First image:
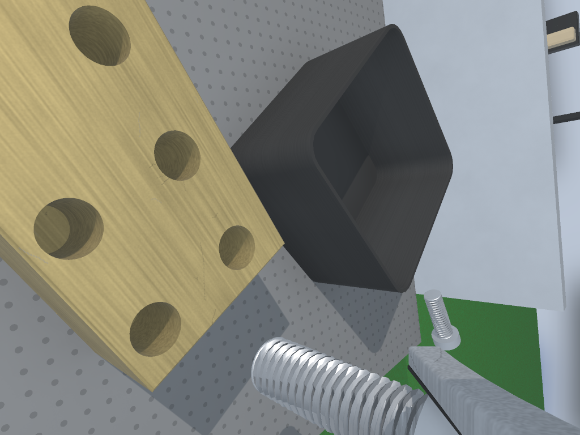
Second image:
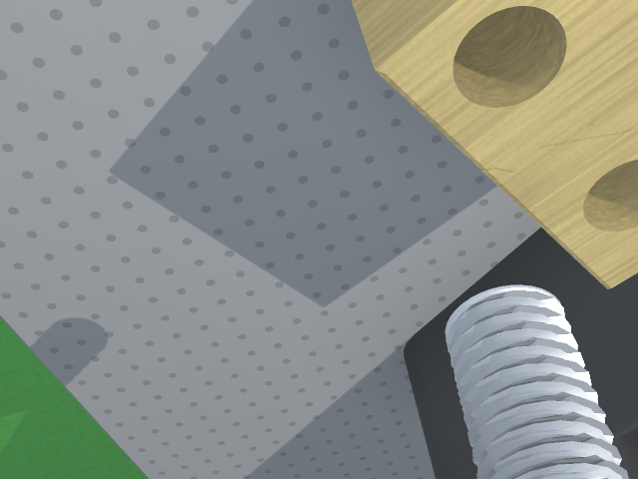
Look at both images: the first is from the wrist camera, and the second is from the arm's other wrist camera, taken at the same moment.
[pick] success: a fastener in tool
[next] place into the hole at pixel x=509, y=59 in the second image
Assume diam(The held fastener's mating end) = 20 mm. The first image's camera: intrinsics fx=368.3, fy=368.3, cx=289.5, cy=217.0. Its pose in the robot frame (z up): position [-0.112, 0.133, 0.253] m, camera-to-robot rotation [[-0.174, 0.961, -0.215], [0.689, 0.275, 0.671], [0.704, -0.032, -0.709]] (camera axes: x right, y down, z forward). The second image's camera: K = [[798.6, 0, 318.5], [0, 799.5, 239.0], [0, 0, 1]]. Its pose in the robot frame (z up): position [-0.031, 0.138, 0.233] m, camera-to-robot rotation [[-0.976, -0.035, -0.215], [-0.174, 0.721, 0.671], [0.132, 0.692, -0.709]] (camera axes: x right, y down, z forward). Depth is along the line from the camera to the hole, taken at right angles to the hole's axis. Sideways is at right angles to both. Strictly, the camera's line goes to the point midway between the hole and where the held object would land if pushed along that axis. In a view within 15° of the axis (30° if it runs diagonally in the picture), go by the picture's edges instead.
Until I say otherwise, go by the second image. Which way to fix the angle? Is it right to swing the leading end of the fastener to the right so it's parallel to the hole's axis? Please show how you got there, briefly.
Leading end at (503, 322)
20 mm back along its center line: (535, 429)
If it were straight, that would be at (543, 428)
The difference has a component of 7.8 px to the left
At about 6.97 px/mm, that's 7.8 / 6.97 = 1.1 mm
Its rear end leans asin(1.1 / 20) = 3° that way, so its leading end points to the right
Final answer: No

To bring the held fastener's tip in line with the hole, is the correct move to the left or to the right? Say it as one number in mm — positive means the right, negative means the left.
19.0

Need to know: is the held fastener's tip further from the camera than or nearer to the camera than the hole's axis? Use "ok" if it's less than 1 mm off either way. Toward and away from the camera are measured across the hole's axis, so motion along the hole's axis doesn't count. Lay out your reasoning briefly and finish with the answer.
The second image: leading end at (503, 322), hole at (509, 59)
The first image: leading end at (271, 364), hole at (156, 329)
Let g be the gap along the axis, d the offset away from the second image's camera, and s the offset to the right in the second image
s ≈ -19.0 mm
In the second image it looks 36.1 mm out along the axis: 0.61 g + 0.79 d + 0.08 s = 36.1
In the first image it looks -3.4 mm across the axis (down is positive): -0.79 d - 0.61 s = -3.4
Solving: g = 37.1 mm, d = 19.0 mm
Final answer: Further
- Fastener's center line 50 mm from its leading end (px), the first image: (401, 425)
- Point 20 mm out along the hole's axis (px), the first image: (182, 339)
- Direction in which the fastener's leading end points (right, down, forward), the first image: [-0.70, -0.03, 0.71]
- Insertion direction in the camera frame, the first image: [-0.70, 0.03, 0.71]
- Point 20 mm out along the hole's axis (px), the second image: (547, 127)
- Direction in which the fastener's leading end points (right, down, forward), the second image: [-0.07, -0.70, 0.71]
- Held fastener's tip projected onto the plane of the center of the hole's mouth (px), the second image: (446, 176)
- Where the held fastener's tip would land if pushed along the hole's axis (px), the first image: (212, 342)
